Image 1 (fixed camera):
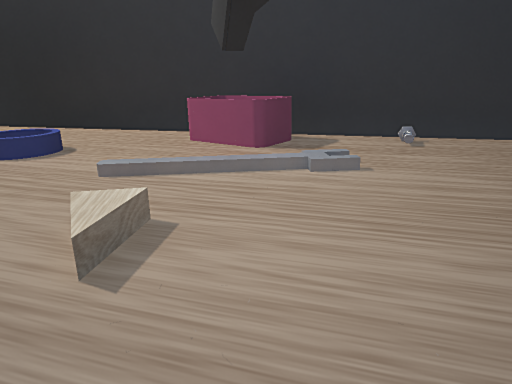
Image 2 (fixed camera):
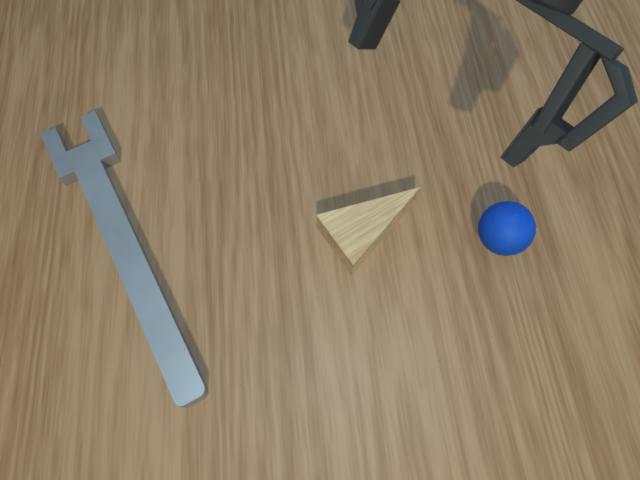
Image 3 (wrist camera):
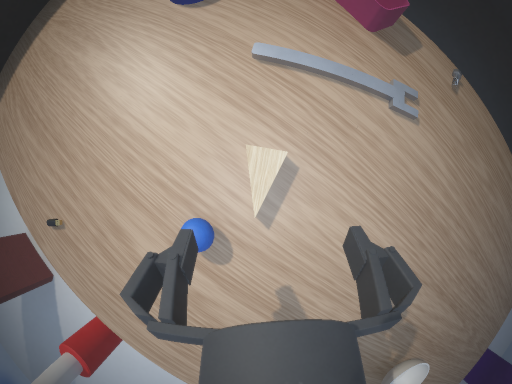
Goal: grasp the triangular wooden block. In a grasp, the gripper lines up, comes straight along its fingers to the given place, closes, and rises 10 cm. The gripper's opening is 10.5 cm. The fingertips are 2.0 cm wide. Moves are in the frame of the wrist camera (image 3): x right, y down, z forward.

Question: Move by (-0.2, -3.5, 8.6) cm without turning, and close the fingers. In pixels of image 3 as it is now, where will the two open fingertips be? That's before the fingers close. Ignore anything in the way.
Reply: (215, 190) and (313, 189)

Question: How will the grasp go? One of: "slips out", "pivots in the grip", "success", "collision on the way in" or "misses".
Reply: success

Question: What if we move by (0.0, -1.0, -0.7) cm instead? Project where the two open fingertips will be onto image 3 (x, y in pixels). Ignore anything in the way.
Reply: (192, 226) and (350, 223)

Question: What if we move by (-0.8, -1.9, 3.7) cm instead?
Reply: (198, 208) and (321, 206)

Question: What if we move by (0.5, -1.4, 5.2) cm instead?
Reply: (216, 212) and (329, 210)

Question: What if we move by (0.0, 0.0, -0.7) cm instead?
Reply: (193, 241) and (349, 238)
